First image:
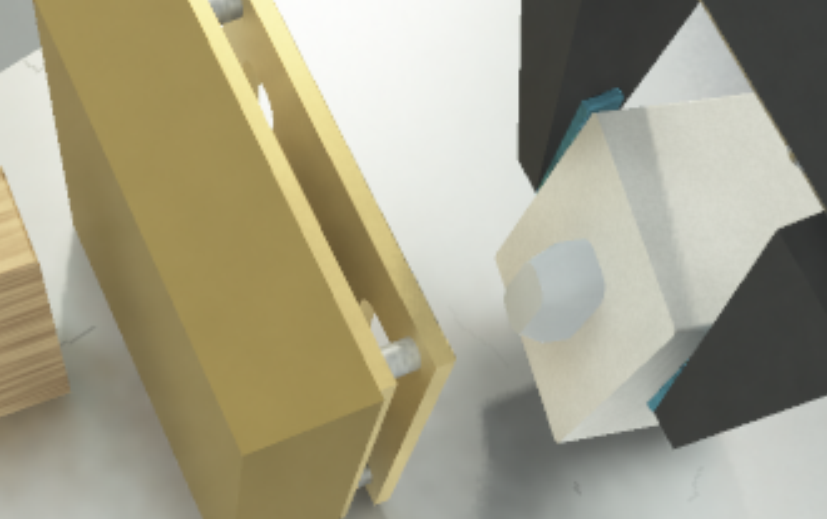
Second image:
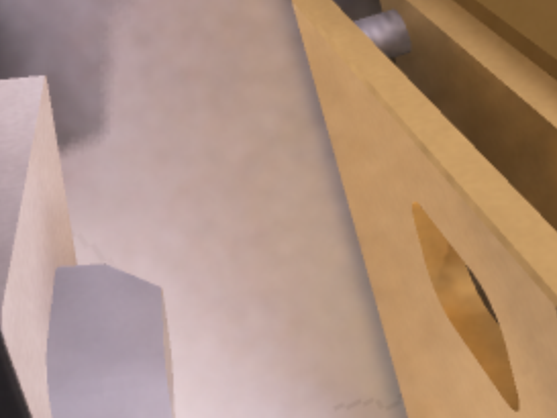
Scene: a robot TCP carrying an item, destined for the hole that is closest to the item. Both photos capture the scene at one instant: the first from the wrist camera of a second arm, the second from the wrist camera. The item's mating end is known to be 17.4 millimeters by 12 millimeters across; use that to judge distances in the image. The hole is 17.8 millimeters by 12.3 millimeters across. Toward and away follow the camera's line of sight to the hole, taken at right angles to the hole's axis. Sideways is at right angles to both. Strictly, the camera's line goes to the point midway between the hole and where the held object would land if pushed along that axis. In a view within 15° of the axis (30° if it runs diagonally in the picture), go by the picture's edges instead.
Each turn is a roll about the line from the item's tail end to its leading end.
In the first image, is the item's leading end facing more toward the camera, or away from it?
Toward
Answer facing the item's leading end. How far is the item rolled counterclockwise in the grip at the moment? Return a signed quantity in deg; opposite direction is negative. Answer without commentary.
-0.7
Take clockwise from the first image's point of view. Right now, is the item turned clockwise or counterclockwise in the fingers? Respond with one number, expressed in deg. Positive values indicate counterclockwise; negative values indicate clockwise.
-0.7
